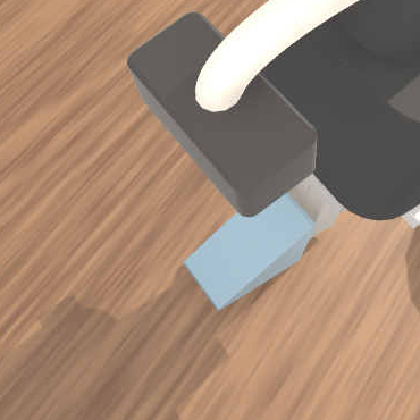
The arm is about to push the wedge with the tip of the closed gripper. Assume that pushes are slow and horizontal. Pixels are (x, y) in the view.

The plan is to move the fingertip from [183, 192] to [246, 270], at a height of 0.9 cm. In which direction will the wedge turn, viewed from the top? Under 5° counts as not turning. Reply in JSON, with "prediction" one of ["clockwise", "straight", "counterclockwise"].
{"prediction": "counterclockwise"}
